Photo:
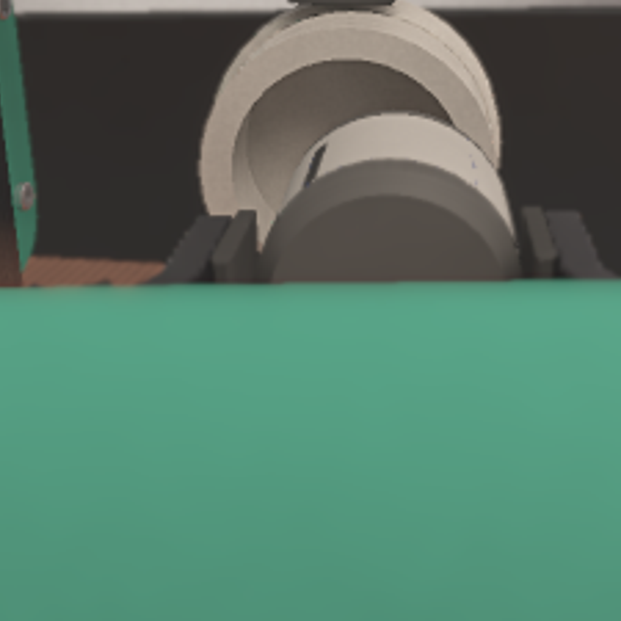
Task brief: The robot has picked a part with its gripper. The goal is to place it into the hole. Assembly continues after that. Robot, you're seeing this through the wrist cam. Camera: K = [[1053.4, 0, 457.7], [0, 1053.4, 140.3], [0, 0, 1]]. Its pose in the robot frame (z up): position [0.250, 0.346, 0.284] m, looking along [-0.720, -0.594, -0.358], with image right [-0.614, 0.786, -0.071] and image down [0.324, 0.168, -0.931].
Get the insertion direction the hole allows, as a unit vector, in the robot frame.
[-0.76, -0.64, -0.09]
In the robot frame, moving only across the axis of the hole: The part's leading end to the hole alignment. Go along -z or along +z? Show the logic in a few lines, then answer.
Move right ≈ -7.0 mm, along [-0.61, 0.76, -0.24]
Move to the far side ≈ -2.0 mm, along [0.22, -0.13, -0.97]
z: -7.0 × -0.24 + -2.0 × -0.97 = 3.6 mm
Answer: +z
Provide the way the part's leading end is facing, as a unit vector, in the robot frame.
[-0.76, -0.64, -0.11]
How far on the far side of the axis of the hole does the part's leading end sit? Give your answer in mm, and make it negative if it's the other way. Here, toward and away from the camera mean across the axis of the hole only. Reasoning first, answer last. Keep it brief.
Leading end at (396, 212), hole at (349, 173)
Gap along the axis ≈ 6.9 mm
Pushed straight in, it lands at (397, 195)
Its miss has a component of 14.2 px to the far side
Scale that way ≈ 6.97 px/mm
Offset = 14.2 / 6.97 = 2.0 mm
Answer: 2.0
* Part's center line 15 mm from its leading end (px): (393, 253)
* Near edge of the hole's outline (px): (365, 60)
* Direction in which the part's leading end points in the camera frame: [-0.03, -0.25, 0.97]
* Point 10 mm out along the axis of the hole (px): (343, 197)
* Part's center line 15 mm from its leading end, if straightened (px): (392, 256)
